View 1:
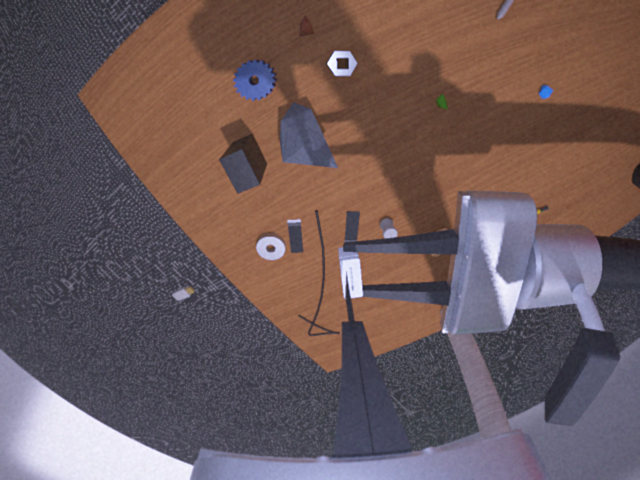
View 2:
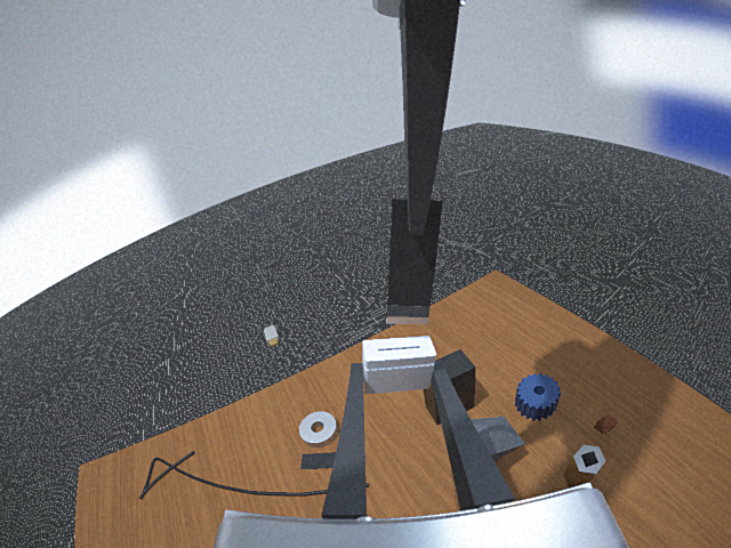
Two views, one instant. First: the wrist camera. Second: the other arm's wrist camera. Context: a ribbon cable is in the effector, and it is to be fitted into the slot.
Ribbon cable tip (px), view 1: (345, 283)
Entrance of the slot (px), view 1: (351, 279)
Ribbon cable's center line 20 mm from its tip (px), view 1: (348, 299)
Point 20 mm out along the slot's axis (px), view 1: (354, 294)
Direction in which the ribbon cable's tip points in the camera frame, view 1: [0.00, -0.38, 0.92]
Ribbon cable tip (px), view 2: (407, 323)
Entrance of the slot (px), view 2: (399, 348)
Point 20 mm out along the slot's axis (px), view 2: (402, 313)
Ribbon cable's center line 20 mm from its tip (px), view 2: (410, 286)
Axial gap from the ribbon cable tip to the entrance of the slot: 10.4 mm
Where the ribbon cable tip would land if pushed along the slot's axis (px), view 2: (405, 340)
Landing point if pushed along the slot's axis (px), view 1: (344, 275)
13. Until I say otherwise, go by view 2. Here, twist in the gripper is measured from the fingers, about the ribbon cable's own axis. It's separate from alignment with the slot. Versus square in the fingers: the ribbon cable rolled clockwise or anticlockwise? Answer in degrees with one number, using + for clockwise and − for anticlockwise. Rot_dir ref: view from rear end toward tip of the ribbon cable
1
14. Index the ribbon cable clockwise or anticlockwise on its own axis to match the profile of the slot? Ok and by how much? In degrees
8 deg anticlockwise
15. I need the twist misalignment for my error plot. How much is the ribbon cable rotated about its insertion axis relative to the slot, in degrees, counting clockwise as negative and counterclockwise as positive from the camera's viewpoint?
-8°
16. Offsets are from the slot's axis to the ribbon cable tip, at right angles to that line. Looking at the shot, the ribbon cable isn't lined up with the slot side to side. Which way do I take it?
Left
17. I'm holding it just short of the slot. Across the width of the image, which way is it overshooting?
To the right.
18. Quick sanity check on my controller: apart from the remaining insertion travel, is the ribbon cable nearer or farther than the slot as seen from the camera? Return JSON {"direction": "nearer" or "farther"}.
{"direction": "farther"}
